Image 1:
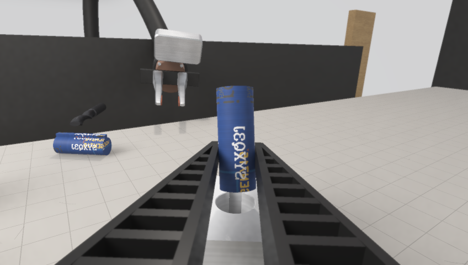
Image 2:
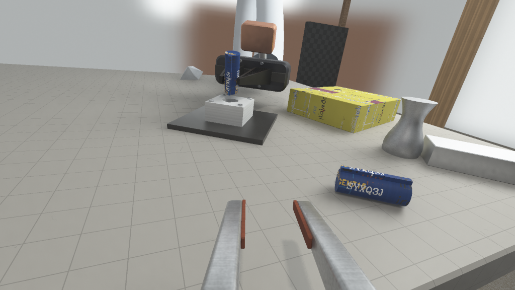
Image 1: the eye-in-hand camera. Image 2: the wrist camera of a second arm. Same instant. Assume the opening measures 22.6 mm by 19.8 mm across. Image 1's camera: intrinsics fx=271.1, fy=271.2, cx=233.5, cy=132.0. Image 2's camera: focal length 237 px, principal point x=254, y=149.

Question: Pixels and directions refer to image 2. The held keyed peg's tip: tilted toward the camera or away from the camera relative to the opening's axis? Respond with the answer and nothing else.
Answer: away
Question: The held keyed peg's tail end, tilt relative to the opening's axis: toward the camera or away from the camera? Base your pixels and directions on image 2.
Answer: toward
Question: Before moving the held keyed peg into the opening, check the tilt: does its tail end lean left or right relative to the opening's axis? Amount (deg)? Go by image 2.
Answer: 1 degree left
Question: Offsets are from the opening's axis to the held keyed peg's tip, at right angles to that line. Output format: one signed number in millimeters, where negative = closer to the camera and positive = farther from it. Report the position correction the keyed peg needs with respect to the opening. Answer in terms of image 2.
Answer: -4.7
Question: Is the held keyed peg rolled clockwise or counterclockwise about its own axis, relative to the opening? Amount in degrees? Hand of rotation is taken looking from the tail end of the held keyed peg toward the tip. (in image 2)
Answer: 0 degrees
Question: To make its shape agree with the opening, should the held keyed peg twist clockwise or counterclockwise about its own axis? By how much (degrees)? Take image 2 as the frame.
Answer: 0 degrees
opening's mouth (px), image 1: x=235, y=201
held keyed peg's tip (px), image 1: x=237, y=188
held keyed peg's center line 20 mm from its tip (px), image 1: x=236, y=146
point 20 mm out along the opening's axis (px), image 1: x=236, y=165
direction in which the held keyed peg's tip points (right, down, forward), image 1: [0.03, 1.00, 0.02]
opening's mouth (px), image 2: x=230, y=100
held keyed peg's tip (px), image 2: x=231, y=91
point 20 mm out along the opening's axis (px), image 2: x=231, y=83
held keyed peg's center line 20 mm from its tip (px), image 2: x=231, y=76
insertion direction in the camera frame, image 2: [-0.10, 0.91, 0.39]
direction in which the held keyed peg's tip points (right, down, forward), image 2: [-0.09, 0.76, 0.64]
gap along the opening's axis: 0.0103 m
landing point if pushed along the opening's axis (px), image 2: x=230, y=99
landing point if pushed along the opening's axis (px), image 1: x=237, y=206
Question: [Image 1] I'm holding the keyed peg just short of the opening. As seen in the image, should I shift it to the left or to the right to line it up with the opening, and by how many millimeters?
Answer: To the left, 1.0 mm
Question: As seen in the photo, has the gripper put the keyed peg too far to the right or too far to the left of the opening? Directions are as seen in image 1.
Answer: It has put it too far to the right.
